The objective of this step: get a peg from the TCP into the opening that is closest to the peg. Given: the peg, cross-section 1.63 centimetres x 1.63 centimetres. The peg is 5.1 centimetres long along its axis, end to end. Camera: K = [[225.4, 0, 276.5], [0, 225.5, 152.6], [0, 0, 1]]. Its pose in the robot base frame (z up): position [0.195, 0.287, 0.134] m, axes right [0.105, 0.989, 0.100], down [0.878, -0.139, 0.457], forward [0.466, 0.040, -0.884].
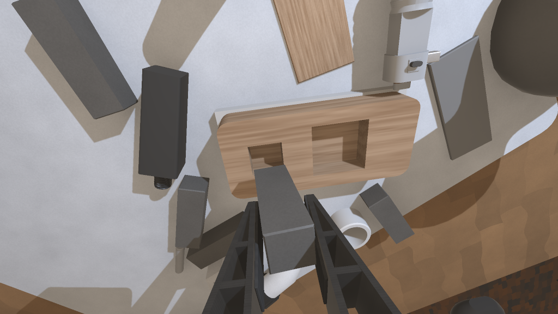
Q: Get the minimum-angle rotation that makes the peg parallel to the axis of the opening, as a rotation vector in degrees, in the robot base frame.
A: [4, 8, 0]
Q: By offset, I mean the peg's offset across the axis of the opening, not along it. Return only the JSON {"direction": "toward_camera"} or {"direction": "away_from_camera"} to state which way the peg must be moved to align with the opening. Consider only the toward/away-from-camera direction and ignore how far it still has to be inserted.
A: {"direction": "toward_camera"}
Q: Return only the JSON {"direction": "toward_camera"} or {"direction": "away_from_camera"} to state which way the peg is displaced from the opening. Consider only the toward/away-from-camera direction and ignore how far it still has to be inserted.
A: {"direction": "away_from_camera"}
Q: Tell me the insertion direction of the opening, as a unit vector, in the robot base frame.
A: [0.00, 0.00, -1.00]
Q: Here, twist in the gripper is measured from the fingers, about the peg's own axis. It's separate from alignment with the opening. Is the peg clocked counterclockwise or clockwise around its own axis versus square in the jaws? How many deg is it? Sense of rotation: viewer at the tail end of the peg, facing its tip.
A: 1° counterclockwise
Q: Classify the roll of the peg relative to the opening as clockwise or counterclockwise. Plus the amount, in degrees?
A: 0°
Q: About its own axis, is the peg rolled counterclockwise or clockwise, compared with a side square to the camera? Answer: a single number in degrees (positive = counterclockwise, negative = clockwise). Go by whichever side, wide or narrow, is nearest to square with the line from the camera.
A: -7
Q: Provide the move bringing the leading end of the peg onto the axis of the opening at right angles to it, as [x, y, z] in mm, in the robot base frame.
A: [-6.9, -0.9, 0.0]
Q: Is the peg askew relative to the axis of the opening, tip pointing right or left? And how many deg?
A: 4° left
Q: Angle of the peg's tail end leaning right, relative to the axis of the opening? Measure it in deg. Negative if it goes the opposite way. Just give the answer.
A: 4
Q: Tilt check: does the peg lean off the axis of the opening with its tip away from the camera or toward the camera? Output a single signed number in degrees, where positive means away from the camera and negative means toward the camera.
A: 8
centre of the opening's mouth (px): (266, 159)
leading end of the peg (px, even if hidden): (271, 180)
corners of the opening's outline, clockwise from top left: (247, 147), (281, 142), (284, 171), (252, 175)
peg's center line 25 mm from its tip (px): (278, 206)
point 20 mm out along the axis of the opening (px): (269, 179)
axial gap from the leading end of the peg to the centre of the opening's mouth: 11 mm
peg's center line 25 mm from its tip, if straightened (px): (275, 213)
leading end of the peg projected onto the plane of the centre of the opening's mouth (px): (269, 169)
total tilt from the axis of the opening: 9°
